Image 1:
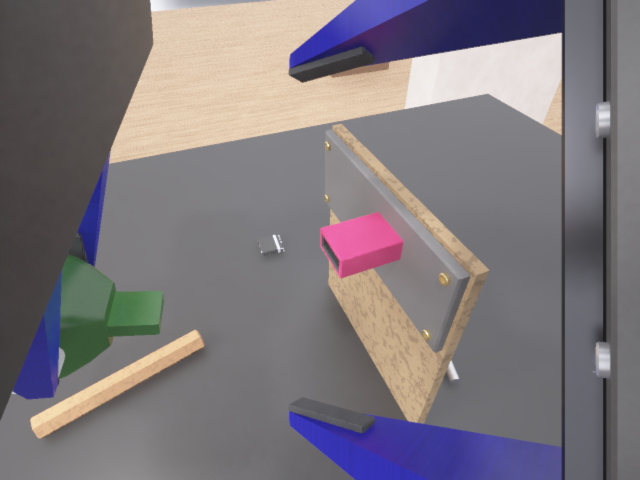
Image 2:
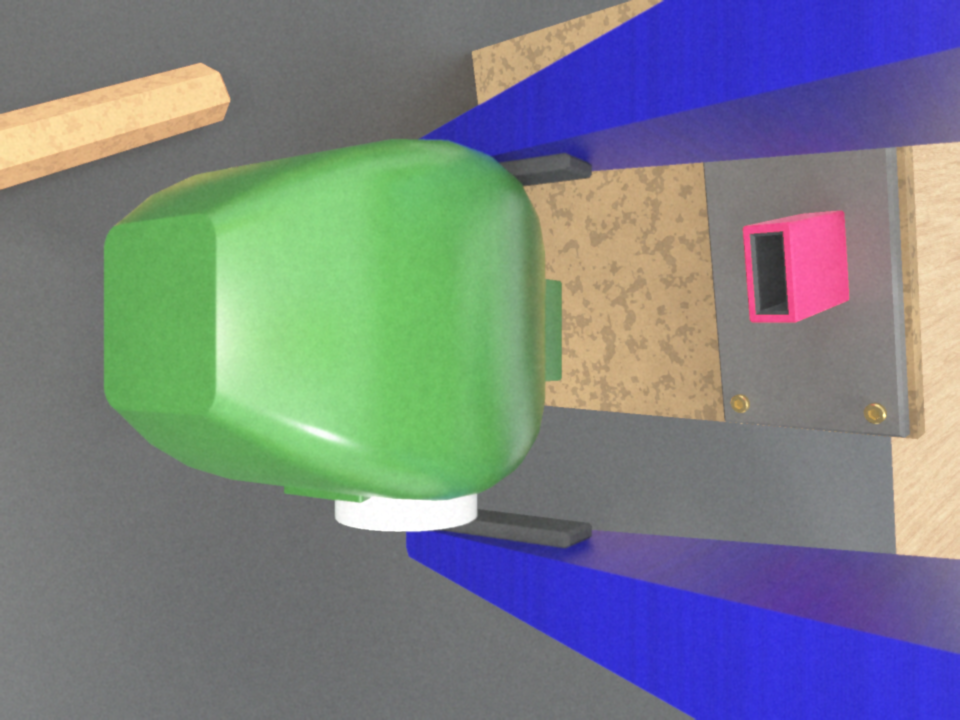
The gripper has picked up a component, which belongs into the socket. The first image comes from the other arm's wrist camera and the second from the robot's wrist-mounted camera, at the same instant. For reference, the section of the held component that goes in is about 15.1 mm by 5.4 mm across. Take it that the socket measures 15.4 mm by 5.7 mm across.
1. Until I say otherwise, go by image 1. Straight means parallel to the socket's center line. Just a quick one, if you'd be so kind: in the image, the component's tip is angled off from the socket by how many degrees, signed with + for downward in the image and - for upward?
+16°
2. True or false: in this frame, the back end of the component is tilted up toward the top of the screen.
True
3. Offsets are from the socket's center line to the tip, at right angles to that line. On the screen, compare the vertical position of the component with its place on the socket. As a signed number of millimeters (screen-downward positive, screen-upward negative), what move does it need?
-3 mm
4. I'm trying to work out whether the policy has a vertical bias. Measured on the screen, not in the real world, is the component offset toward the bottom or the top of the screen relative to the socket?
Bottom
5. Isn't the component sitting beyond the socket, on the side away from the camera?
Yes
